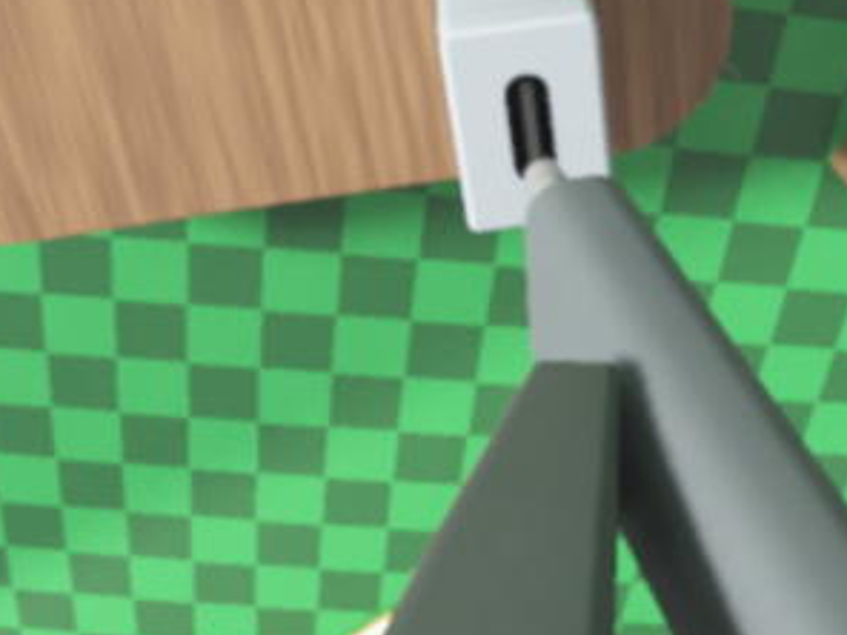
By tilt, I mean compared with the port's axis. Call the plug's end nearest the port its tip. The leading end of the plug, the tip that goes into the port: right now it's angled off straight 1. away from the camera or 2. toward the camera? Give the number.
1
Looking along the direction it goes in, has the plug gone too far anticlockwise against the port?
No
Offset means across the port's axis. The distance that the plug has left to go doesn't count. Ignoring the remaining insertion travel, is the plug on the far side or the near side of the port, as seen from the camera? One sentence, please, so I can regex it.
It is on the near side.
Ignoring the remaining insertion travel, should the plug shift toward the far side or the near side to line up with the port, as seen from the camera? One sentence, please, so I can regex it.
It should shift toward the far side.
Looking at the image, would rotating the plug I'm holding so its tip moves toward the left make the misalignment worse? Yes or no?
Yes
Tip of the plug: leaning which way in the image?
Left
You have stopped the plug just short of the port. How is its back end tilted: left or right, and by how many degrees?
Right, 11°
